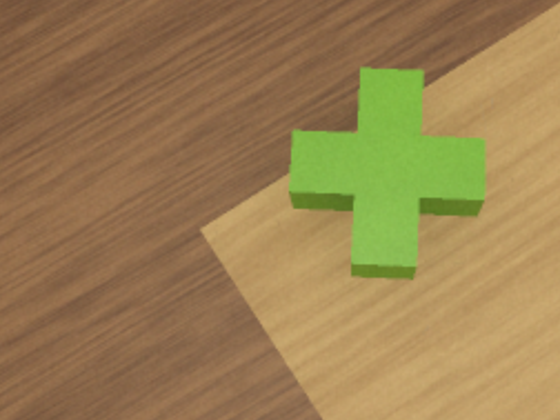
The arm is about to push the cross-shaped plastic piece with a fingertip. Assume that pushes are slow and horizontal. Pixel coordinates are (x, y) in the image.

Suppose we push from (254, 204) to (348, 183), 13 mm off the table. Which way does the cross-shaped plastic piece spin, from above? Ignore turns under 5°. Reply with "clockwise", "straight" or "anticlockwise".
straight
